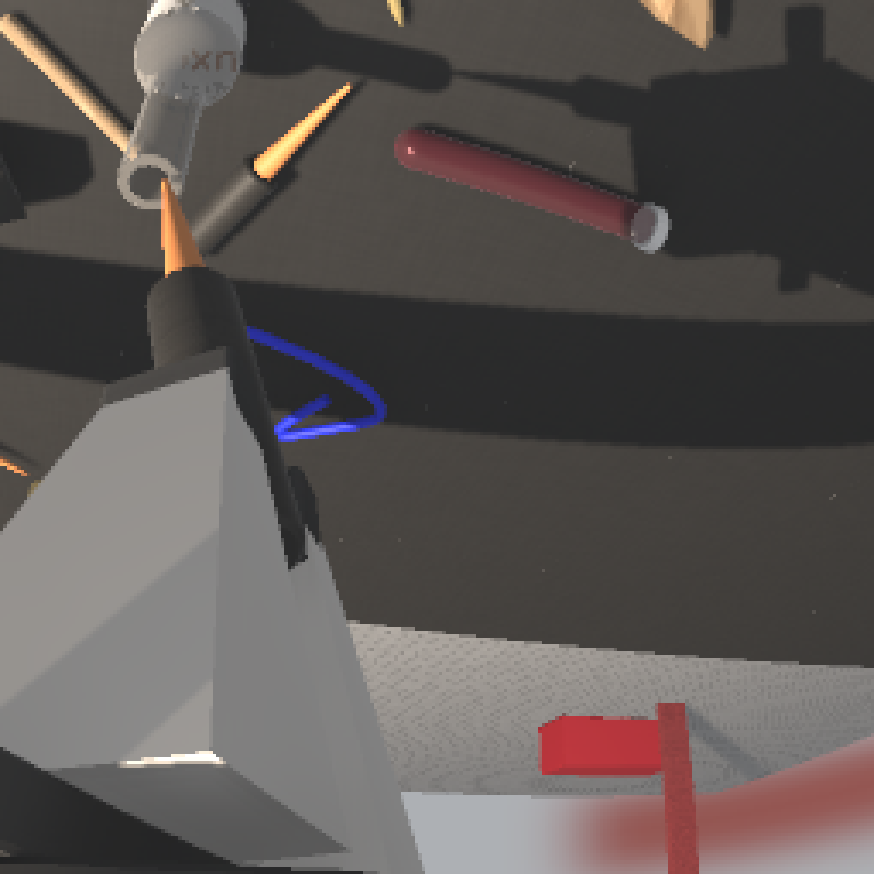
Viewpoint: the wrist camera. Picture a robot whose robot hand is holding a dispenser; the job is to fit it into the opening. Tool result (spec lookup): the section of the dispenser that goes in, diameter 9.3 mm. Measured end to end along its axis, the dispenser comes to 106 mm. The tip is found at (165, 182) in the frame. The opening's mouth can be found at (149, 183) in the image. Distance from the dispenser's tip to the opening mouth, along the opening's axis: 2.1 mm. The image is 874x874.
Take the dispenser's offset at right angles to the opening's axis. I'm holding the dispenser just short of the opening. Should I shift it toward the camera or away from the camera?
I should shift it away from the camera.

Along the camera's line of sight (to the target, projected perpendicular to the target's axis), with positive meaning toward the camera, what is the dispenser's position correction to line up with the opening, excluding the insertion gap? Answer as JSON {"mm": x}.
{"mm": -3}

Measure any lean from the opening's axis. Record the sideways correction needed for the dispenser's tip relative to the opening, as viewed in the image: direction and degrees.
Right, 11°

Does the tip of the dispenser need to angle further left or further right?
Further right

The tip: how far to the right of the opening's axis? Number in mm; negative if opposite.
4

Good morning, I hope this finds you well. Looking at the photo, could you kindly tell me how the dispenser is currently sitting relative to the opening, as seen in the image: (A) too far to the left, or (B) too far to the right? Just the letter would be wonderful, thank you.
B

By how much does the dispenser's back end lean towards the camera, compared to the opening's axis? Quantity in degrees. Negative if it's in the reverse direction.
9

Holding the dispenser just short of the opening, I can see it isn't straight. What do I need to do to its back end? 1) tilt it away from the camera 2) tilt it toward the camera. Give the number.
1
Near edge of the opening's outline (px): (154, 166)
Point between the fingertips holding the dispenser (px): (218, 446)
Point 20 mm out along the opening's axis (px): (135, 232)
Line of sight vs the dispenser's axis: 26°
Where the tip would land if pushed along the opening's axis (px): (167, 177)
